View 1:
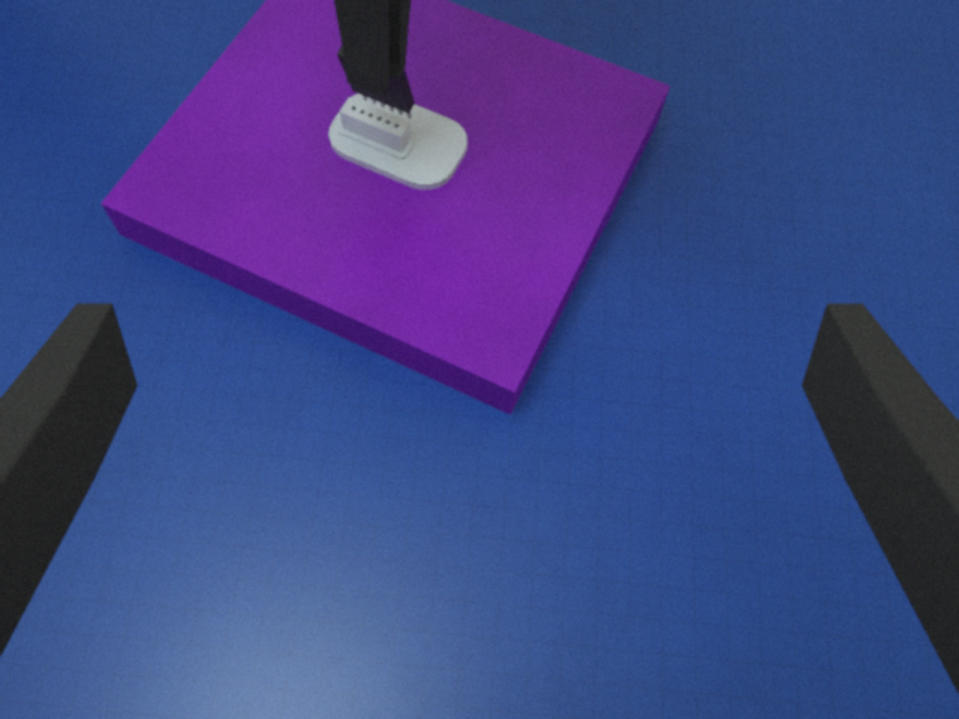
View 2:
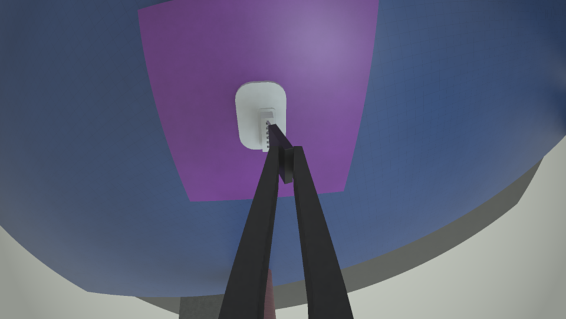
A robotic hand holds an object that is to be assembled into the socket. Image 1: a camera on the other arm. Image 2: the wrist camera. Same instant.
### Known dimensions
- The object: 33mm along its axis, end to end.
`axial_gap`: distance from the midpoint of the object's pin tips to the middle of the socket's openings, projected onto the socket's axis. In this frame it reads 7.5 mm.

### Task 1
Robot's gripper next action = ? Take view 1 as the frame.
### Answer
Tilt the object's rear end 8 degrees right and 13 degrees away from the camera, pivoting on its leading end. Move the object 5 mm left and 3 mm away from the camera. Then push it straight in.
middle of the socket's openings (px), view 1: (375, 116)
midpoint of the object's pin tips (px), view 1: (387, 108)
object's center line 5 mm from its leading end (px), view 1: (385, 101)
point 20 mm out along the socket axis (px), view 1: (370, 77)
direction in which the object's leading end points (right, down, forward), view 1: [0.08, 0.19, 0.98]
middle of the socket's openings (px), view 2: (267, 135)
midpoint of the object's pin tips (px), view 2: (268, 134)
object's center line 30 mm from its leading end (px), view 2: (286, 163)
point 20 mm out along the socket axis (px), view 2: (269, 154)
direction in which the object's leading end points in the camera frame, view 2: [-0.37, -0.57, 0.73]
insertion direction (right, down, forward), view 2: [-0.11, -0.62, 0.78]
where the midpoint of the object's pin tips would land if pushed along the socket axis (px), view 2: (267, 127)
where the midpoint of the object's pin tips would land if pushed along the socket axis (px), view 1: (389, 122)
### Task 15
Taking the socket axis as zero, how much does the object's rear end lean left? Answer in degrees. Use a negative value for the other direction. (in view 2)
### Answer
-15
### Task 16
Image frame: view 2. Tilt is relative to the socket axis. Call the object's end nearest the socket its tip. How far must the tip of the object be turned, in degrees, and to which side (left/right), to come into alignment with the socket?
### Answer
15 degrees, right
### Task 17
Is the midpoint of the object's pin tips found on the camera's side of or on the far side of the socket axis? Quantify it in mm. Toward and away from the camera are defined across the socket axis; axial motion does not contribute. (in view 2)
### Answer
camera's side, 6 mm
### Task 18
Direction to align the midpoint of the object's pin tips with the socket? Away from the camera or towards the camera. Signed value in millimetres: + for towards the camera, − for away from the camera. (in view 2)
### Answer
-6
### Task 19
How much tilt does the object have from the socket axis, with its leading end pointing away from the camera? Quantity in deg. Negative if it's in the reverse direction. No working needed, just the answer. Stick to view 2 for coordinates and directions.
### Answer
0
